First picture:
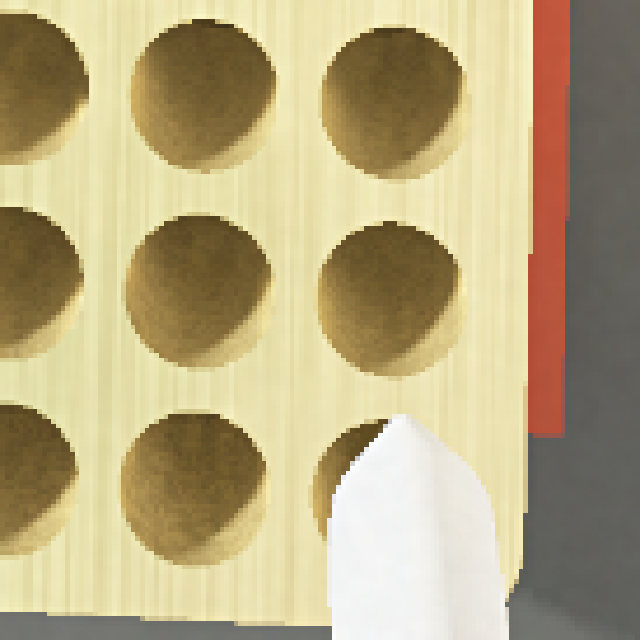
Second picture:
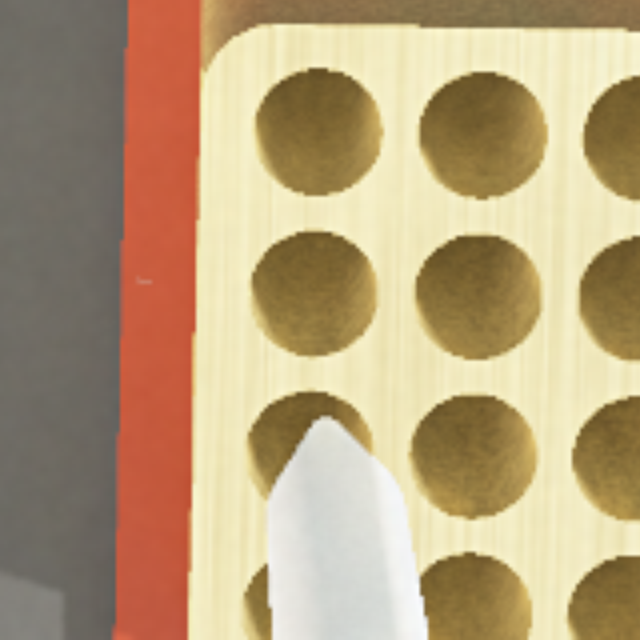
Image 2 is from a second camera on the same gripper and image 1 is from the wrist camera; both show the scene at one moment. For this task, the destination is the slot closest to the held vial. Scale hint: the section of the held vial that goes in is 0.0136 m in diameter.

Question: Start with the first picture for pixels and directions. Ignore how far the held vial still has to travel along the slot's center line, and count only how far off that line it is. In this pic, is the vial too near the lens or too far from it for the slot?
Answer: Too near
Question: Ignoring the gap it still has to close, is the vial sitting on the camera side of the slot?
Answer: Yes
